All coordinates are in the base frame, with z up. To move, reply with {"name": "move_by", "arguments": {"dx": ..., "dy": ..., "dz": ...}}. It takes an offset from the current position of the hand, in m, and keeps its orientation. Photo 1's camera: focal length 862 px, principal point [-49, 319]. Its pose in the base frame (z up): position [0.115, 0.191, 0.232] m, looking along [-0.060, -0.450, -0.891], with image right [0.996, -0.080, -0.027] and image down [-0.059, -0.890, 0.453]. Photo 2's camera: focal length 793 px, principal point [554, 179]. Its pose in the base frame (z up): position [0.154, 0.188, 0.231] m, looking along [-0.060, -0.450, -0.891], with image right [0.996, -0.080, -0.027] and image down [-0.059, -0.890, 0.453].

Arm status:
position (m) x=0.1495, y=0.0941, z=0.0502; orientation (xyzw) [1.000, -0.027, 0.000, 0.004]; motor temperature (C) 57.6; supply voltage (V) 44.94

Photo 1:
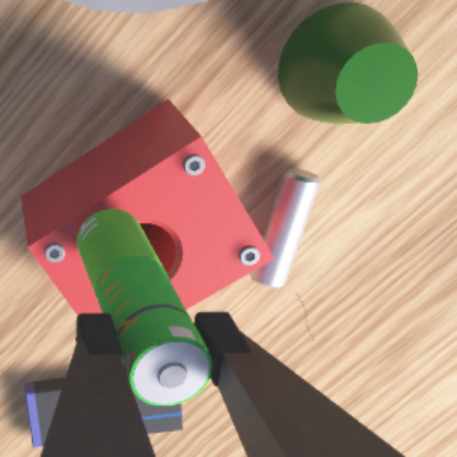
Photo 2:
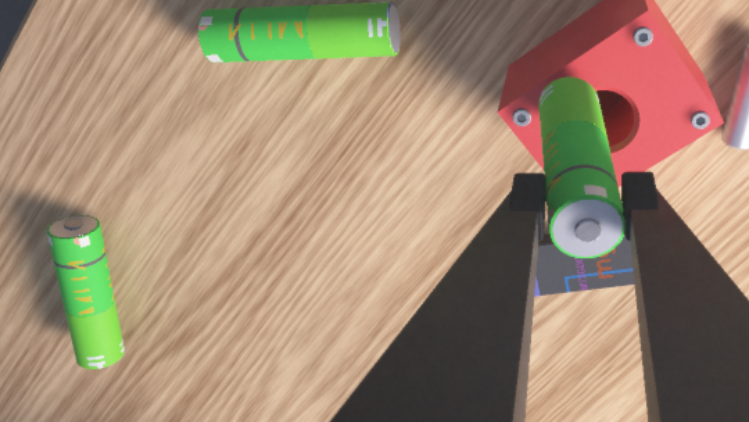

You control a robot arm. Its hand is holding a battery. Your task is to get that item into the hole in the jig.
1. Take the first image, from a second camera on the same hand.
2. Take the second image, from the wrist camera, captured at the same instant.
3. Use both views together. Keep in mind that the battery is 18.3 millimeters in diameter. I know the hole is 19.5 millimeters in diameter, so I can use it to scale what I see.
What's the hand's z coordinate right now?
0.0502 m
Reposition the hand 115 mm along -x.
{"name": "move_by", "arguments": {"dx": -0.1150, "dy": 0.0000, "dz": 0.0000}}
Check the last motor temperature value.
57.6 C
